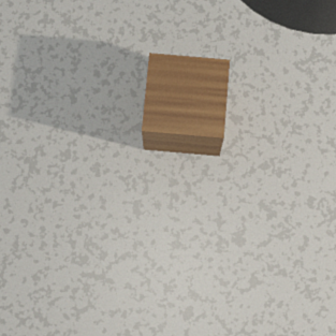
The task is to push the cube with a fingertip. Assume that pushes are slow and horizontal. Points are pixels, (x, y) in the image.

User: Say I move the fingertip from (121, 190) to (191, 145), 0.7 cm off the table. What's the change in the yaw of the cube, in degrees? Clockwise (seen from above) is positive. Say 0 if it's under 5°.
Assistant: -17

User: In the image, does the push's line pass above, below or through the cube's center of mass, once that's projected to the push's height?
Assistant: Below it

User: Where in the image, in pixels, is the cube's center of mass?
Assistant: (185, 106)
